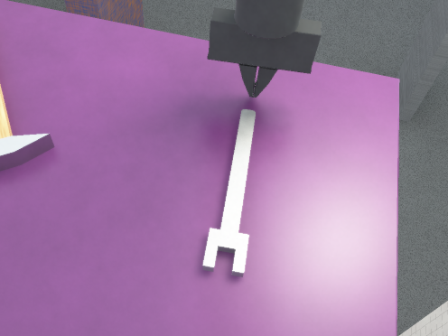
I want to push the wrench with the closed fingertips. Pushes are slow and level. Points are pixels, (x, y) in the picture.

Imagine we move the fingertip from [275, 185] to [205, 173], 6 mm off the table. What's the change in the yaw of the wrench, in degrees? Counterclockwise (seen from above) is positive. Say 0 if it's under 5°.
28
